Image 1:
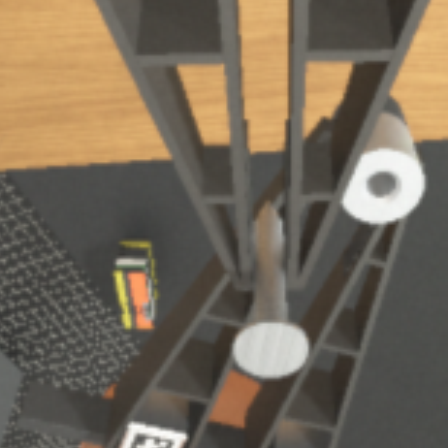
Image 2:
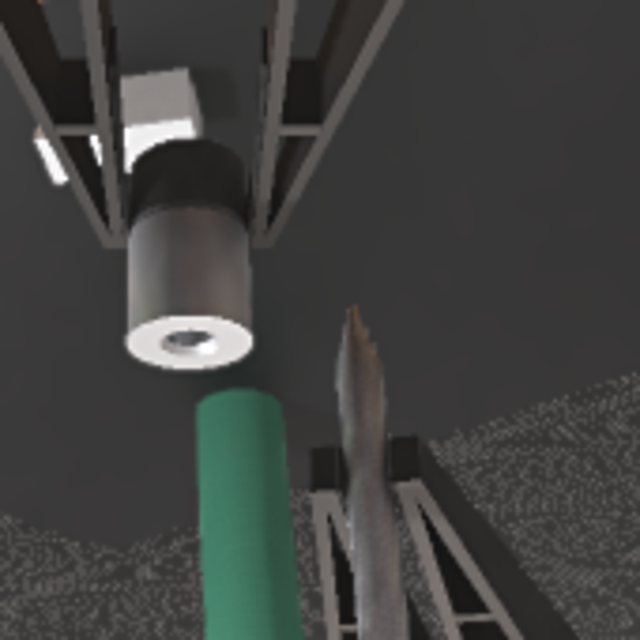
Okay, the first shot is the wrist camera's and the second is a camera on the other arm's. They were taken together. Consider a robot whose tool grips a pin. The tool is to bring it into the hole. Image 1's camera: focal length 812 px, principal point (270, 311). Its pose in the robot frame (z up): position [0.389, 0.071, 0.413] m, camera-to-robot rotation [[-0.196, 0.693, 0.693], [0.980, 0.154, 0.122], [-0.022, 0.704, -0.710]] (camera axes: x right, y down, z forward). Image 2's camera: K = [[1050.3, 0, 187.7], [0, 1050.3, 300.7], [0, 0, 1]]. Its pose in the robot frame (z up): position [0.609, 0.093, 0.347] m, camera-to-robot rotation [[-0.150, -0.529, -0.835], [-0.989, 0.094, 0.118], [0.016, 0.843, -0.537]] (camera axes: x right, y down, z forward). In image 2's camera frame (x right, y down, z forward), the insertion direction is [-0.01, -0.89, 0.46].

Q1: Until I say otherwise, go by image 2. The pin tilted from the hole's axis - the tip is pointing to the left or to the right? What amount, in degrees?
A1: 0°
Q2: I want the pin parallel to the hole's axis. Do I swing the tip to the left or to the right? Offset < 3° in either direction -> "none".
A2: none
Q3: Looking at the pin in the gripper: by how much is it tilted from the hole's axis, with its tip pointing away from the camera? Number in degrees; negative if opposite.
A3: 0
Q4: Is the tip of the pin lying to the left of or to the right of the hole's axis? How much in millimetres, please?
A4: 22.1 mm right
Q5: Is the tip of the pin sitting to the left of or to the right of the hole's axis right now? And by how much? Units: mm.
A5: 22.1 mm right
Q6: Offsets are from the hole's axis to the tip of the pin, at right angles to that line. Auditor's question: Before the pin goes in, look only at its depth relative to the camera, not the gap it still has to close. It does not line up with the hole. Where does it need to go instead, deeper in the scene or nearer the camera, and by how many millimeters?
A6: Deeper in the scene, 9.4 mm
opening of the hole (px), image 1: (381, 187)
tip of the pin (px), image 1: (268, 202)
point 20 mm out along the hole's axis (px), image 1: (394, 242)
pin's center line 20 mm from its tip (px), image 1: (269, 259)
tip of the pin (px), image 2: (353, 305)
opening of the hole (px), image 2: (189, 343)
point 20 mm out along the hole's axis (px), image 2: (191, 482)
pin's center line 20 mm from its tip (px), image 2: (366, 453)
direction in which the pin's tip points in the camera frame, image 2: [-0.01, -0.89, 0.46]
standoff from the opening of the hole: 0.2 mm
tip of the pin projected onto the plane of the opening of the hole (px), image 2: (353, 304)
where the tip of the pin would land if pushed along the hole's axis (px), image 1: (268, 202)
